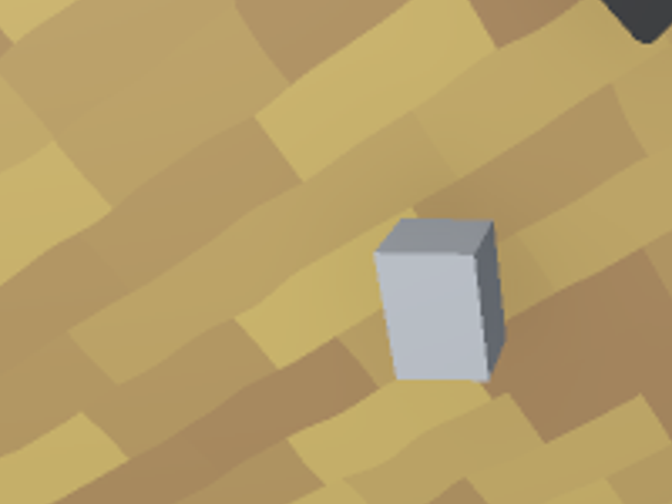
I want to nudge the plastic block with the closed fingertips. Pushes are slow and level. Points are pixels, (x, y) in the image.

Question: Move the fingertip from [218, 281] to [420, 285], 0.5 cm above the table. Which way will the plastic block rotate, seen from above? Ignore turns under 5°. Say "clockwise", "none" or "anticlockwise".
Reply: none
